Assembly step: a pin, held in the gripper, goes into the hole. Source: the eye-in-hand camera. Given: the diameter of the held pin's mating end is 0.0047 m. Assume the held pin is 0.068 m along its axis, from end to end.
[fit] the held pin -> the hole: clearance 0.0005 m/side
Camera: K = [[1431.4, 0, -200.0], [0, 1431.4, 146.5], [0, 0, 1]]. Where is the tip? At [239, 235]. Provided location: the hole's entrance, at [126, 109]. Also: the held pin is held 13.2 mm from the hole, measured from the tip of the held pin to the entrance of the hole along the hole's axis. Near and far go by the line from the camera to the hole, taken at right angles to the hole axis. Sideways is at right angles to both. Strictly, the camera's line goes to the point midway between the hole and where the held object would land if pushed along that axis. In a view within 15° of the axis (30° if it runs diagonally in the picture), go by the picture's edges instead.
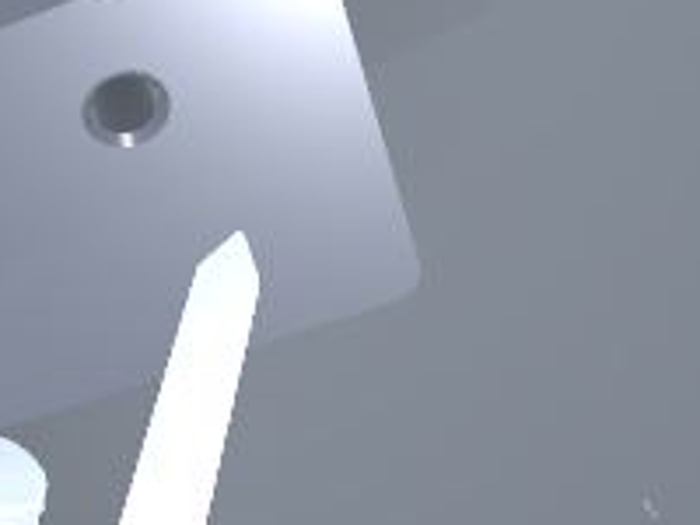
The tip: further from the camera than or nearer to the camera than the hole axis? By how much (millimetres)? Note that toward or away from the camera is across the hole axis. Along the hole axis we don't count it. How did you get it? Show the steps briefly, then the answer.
Tip at [239, 235], hole at [126, 109]
Gap along the axis ≈ 13.2 mm
Pushed straight in, it lands at [203, 152]
Its miss has a component of 67.3 px further from the camera
Scale that way ≈ 9.69 px/mm
Offset = 67.3 / 9.69 = 6.9 mm
=> further, 6.9 mm

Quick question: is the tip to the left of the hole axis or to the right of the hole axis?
right

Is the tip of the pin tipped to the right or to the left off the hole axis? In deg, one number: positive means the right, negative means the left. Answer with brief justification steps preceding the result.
Tip at [239, 235]
30 mm back along its center line: [178, 465]
If it were straight, that would be at [355, 502]
The difference has a component of 151.5 px to the left
At about 16.29 px/mm, that's 151.5 / 16.29 = 9.3 mm
Its tail end leans asin(9.3 / 30) = 18° that way, so its tip points to the right
=> 18

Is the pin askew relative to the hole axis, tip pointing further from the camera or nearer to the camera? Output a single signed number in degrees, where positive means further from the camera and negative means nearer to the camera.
11

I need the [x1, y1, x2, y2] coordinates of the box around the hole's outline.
[92, 79, 159, 138]

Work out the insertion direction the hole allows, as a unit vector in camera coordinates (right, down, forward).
[0.02, -0.50, 0.86]

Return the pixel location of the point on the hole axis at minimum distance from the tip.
[155, 189]
